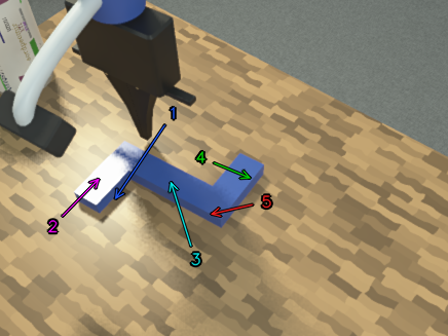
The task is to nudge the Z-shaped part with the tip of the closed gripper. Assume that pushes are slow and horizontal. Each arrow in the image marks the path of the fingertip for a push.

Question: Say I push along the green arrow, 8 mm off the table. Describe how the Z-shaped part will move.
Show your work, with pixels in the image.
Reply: The push goes from (213, 162) to (249, 177).
In the image, it goes mostly right.
The center of mass is at (171, 182).
The push's line passes above the center of mass.
Pushing right, above the center of mass, turns it clockwise.
Answer: It slides, and turns clockwise by about 10° (seen from above).
